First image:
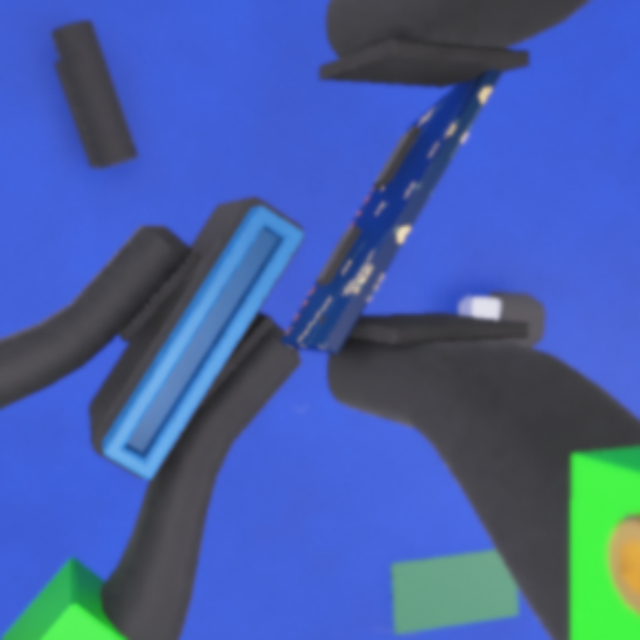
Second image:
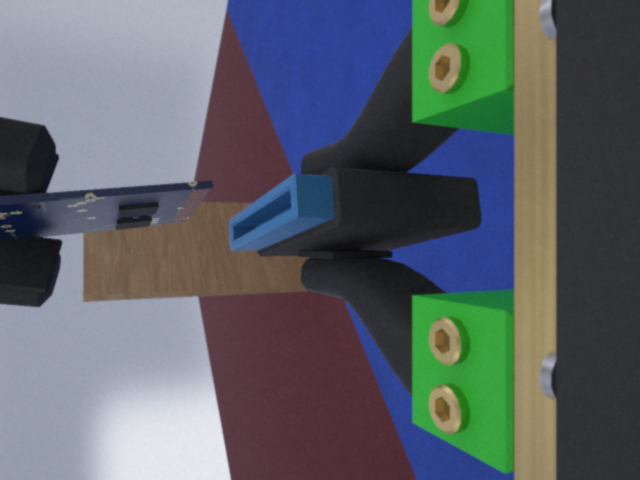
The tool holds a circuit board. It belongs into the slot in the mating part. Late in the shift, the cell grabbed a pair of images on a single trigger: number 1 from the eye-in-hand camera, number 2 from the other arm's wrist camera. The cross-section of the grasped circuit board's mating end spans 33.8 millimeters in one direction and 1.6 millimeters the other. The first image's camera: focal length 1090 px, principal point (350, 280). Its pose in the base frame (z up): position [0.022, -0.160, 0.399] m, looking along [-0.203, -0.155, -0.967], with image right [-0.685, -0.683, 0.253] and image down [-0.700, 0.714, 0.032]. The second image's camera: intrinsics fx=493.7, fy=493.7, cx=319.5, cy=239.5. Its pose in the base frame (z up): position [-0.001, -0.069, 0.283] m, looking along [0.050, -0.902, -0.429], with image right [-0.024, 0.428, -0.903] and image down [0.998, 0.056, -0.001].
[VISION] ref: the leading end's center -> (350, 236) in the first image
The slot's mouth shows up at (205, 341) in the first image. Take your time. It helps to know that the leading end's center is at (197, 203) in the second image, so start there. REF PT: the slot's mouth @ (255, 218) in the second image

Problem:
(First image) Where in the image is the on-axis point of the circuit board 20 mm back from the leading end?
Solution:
(377, 220)

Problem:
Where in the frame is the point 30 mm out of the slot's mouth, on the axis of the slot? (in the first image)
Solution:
(238, 368)

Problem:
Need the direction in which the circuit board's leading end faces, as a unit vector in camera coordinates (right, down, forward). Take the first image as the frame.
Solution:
[-0.16, 0.05, 0.99]

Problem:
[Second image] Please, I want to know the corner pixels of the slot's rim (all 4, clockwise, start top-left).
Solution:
(231, 226), (289, 188), (290, 207), (231, 240)

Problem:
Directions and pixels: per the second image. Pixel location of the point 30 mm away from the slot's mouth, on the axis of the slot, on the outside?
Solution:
(89, 215)

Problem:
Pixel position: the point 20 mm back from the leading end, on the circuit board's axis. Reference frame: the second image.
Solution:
(105, 212)

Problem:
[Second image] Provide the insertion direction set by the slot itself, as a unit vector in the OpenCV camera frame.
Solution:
[0.90, 0.00, 0.44]

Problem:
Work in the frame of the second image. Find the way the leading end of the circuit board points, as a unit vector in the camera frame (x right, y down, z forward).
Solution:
[0.90, -0.13, 0.43]

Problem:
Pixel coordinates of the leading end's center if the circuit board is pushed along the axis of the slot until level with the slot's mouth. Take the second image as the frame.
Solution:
(225, 204)

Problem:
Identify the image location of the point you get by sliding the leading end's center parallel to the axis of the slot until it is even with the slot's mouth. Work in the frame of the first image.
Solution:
(338, 236)

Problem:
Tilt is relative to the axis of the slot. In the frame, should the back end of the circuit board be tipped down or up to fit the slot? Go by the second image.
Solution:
up

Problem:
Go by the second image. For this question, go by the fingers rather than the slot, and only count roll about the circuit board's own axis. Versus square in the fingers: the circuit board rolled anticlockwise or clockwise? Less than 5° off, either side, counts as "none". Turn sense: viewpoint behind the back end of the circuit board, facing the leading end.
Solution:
Clockwise

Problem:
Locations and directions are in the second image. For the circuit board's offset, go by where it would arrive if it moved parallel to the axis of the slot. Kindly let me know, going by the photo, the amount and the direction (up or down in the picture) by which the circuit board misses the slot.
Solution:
Up, 2.8 mm

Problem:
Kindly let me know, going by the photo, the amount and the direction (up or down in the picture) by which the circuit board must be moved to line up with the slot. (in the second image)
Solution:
Down, 2.8 mm

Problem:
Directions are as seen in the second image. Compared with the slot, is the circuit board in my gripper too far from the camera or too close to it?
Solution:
It's too far from the camera.

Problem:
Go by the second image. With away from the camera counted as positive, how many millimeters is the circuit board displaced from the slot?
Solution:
23.2 mm
